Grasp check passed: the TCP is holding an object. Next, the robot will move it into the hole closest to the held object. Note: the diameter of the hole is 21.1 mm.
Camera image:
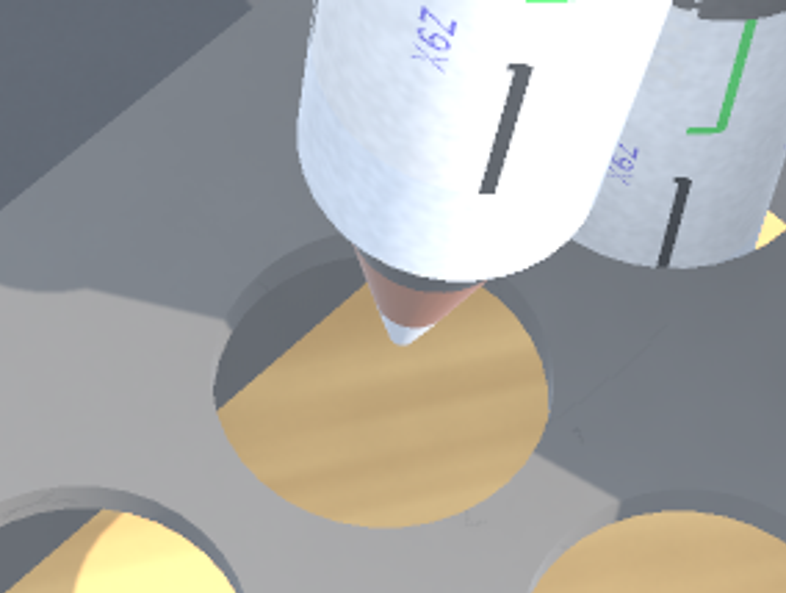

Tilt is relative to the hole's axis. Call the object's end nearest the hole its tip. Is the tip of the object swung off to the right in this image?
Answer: No.

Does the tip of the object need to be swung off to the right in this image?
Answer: Yes.

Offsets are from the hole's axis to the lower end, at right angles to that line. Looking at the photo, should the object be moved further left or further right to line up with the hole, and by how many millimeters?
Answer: Further left, 1 mm

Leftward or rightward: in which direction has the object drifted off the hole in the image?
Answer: Rightward

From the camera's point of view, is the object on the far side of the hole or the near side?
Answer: The far side

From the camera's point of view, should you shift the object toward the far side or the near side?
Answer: The near side

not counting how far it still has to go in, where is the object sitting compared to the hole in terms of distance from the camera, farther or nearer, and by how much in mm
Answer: farther, 1 mm

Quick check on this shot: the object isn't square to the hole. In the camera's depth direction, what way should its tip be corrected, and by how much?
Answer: Toward the camera, 4°

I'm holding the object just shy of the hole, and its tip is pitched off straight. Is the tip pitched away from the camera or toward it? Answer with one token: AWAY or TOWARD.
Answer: AWAY
